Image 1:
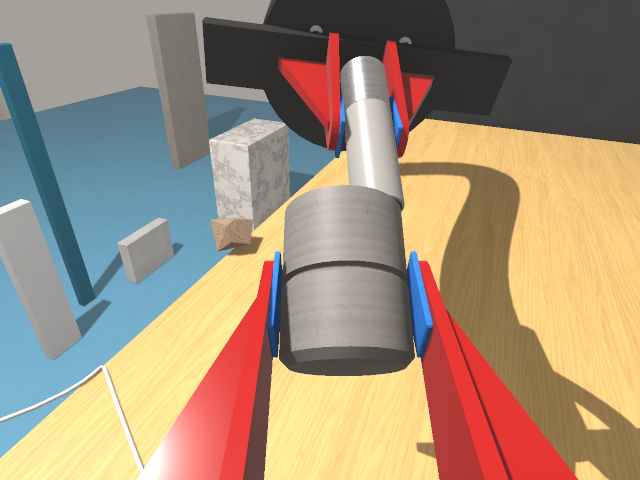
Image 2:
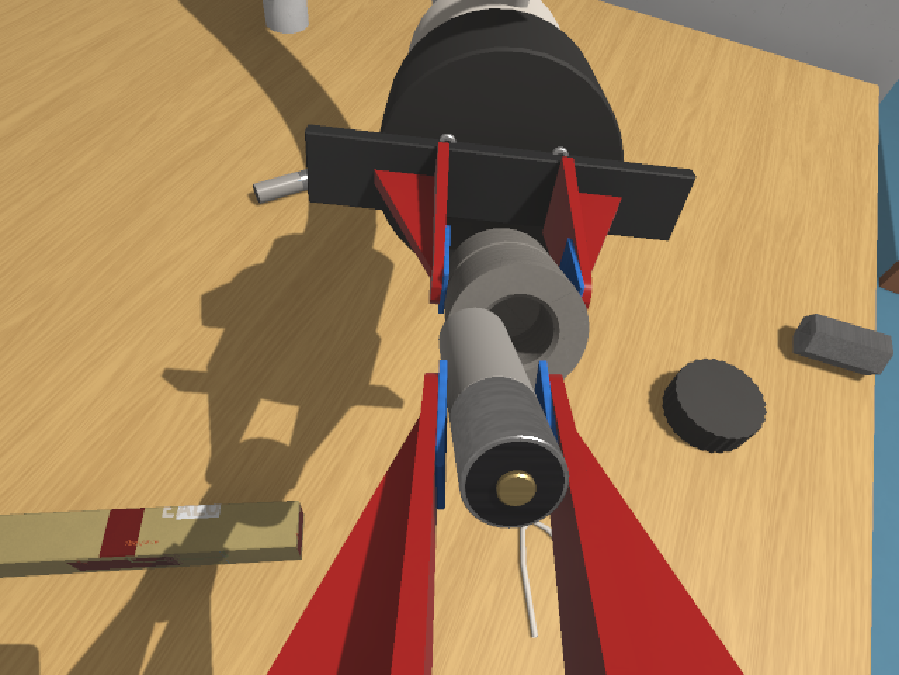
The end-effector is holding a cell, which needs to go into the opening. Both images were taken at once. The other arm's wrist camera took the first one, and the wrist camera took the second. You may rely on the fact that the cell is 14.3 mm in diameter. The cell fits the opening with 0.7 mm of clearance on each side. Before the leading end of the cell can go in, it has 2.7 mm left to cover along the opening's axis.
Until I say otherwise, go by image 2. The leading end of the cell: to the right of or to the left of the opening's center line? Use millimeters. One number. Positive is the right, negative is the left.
-9.4
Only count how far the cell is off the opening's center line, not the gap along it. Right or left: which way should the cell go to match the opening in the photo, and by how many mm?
Right, 9.4 mm
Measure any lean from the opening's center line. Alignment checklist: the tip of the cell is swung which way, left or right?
left
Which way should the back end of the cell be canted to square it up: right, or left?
It should be canted left.
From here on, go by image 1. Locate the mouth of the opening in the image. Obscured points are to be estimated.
(342,216)
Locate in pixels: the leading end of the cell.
(378,209)
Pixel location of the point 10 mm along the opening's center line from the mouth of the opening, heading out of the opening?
(341,184)
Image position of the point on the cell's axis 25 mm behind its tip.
(369,135)
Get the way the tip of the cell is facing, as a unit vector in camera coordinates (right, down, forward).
[0.04, 0.91, -0.42]
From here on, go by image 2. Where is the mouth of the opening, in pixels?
(517,333)
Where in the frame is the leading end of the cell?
(472,339)
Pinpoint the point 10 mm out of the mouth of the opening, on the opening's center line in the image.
(524,352)
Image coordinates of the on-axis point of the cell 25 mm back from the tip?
(488,395)
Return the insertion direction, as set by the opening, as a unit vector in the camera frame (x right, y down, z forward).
[-0.03, -0.37, 0.93]
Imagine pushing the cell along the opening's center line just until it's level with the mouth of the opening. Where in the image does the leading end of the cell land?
(471,334)
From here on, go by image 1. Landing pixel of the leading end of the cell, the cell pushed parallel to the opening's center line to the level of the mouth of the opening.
(378,218)
